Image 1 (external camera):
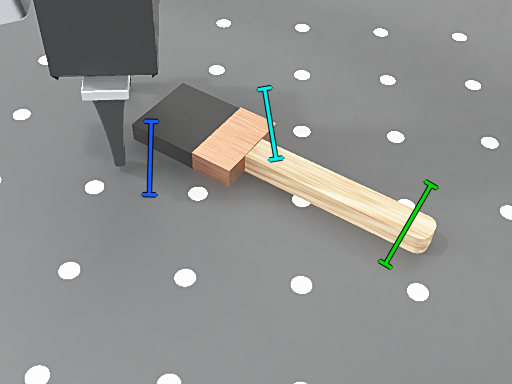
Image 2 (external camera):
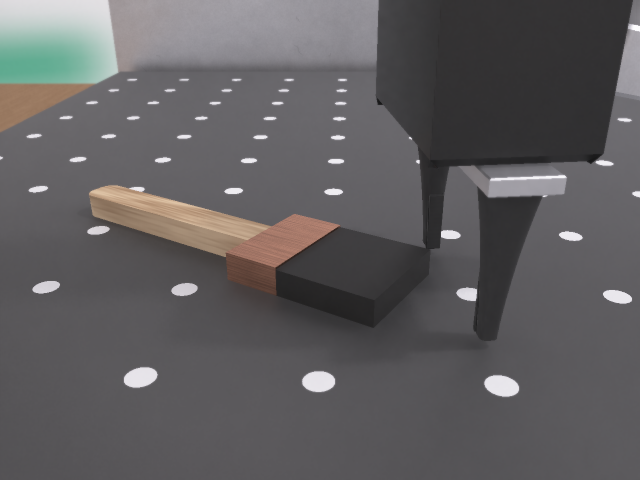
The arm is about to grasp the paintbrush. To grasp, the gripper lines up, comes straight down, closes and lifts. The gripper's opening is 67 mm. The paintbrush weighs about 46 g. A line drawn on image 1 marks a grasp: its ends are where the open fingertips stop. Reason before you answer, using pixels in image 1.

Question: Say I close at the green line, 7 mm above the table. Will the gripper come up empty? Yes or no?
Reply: Open fingertips: (385, 264) and (431, 184)
Way in: clear.
The fingers overlap it by 5 mm from their tips.
Width at the pads: 17 mm
Once gripped, the pads press on it head-on.
Weight: about 46 g
Center of mass: (253, 154), 98 mm horizontally from the middle of where it's gripped
The pads can hold that.
Answer: No
